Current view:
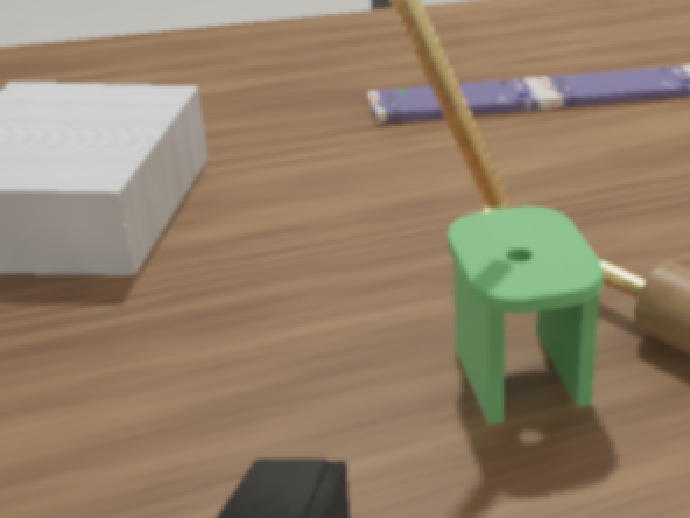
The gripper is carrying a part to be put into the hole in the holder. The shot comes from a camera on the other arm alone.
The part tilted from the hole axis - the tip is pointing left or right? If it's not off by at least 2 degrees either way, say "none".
Right

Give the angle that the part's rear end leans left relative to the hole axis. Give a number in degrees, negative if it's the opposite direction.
22.1

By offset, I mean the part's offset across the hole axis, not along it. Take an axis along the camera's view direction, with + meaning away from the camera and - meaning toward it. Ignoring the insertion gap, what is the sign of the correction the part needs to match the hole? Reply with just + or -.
-

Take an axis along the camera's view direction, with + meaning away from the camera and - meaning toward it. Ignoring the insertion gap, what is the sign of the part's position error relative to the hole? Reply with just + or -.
+

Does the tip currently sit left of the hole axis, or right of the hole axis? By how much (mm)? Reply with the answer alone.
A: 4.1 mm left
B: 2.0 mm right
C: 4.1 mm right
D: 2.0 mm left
A

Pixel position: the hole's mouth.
[519, 254]

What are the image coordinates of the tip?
[497, 203]

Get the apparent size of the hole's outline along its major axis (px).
26 px

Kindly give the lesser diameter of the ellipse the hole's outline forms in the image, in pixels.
13 px

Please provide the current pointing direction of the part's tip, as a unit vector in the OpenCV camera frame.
[0.34, 0.81, 0.49]

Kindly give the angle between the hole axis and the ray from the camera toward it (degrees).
59.3 degrees

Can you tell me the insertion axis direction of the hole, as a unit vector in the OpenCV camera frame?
[-0.04, 0.87, 0.49]

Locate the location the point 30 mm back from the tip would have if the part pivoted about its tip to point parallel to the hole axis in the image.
[498, 44]

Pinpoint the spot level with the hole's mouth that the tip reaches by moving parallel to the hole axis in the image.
[497, 249]

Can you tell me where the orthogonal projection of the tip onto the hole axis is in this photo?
[520, 208]
